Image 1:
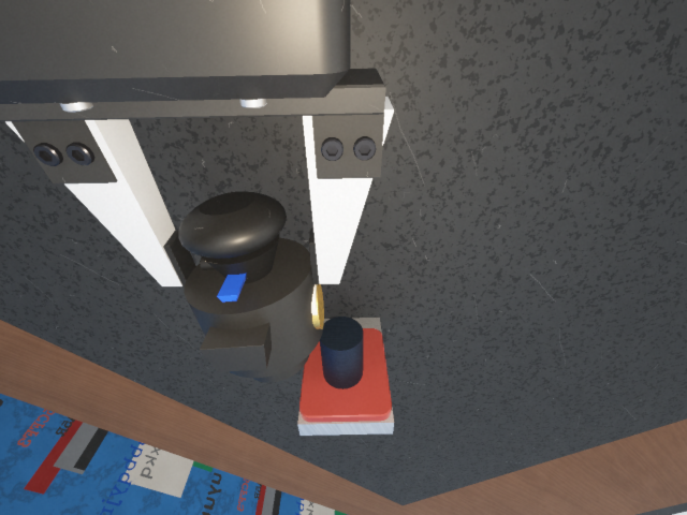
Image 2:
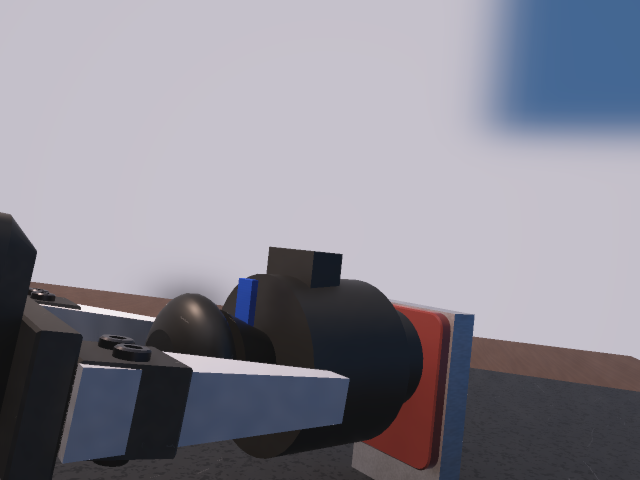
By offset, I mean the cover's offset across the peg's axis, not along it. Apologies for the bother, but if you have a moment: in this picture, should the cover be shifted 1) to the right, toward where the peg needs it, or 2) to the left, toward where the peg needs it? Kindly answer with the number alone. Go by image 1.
1
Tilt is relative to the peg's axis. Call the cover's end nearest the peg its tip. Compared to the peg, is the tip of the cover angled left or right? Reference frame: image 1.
Right.
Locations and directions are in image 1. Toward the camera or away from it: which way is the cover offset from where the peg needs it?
Toward
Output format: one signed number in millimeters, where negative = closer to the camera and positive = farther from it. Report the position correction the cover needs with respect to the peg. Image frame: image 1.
6.9
